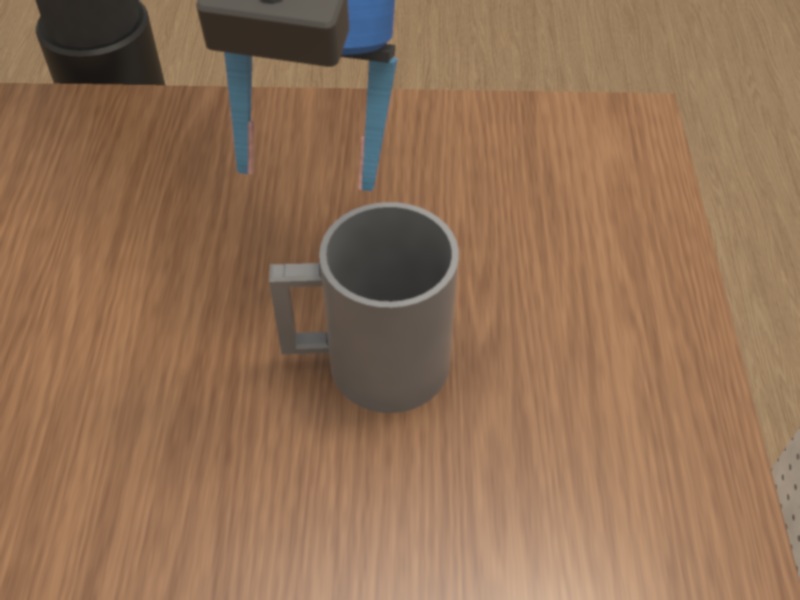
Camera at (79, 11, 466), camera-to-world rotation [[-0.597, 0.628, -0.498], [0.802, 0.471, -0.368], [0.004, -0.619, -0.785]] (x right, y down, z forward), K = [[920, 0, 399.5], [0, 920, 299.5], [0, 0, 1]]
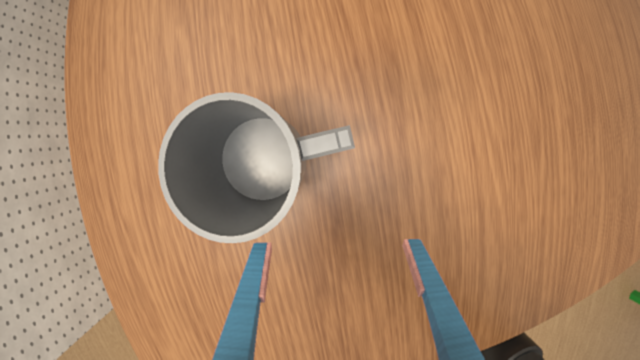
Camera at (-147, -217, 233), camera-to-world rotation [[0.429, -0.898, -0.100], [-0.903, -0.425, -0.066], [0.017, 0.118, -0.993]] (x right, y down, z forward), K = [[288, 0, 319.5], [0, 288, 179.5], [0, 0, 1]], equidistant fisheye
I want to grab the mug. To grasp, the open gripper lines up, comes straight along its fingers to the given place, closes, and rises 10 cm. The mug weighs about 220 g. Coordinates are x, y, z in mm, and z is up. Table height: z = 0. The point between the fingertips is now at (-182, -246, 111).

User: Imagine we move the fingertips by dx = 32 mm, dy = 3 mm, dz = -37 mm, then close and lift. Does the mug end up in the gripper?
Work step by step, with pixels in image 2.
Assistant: Open fingertips: (299, 170) and (404, 170)
Their height above the table: 74 mm
Way in: a finger hits the mug at (290, 206).
Answer: No
